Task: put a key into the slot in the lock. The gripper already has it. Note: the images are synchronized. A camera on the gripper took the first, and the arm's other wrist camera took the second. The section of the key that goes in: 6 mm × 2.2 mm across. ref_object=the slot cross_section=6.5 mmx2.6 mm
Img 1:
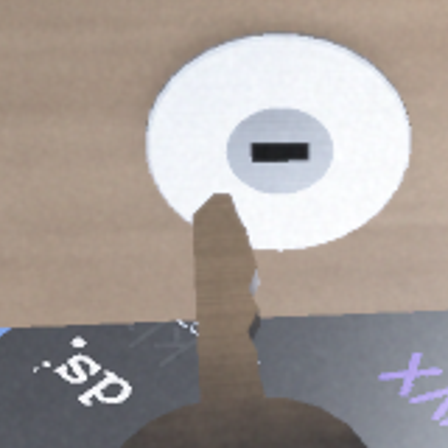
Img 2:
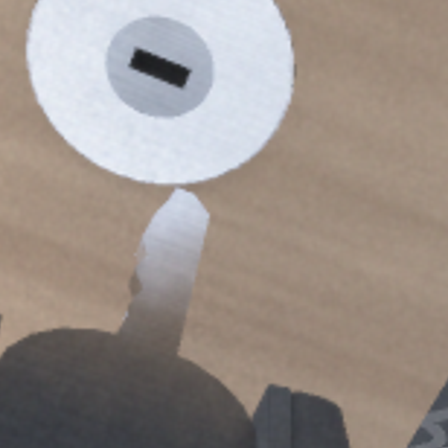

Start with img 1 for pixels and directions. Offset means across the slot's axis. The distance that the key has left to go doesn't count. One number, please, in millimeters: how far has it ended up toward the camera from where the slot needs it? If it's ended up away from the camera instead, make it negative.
+5.9 mm
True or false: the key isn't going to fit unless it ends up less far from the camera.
False
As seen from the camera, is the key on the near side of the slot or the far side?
near
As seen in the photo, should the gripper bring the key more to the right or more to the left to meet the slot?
It should bring it more to the right.
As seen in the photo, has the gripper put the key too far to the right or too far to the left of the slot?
It has put it too far to the left.
